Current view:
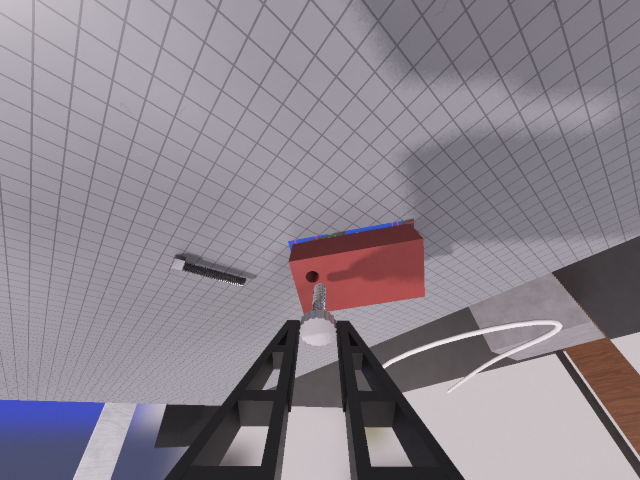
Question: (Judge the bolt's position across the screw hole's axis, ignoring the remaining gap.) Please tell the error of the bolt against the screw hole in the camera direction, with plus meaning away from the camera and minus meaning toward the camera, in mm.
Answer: +1.4 mm

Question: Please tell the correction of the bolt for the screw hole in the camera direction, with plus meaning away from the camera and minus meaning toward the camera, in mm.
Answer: -1.4 mm

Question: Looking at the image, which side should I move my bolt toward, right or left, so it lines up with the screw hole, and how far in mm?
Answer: Left, 3.8 mm

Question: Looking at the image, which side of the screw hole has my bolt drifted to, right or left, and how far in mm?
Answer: Right, 3.8 mm
